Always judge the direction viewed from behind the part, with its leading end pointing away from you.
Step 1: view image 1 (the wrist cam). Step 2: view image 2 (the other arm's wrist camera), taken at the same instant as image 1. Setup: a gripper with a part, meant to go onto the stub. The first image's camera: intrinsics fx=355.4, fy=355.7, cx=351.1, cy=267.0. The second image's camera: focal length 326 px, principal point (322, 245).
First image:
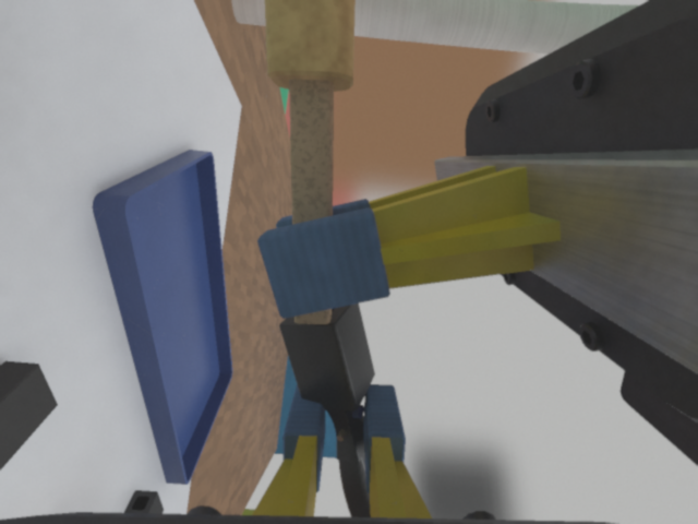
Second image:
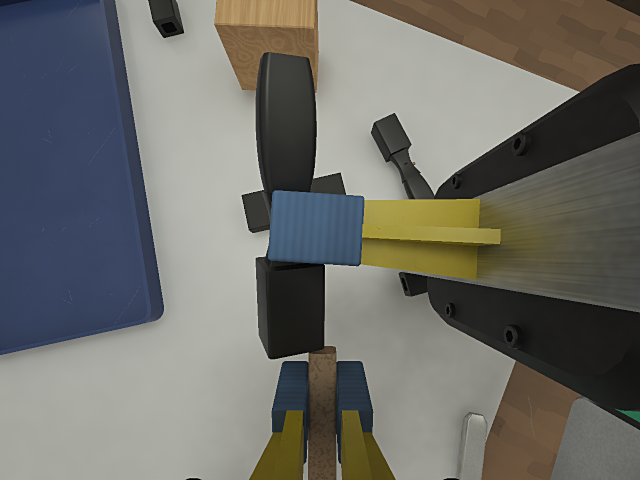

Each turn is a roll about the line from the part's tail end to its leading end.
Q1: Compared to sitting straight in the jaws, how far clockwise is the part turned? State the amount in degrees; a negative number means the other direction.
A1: -21.5
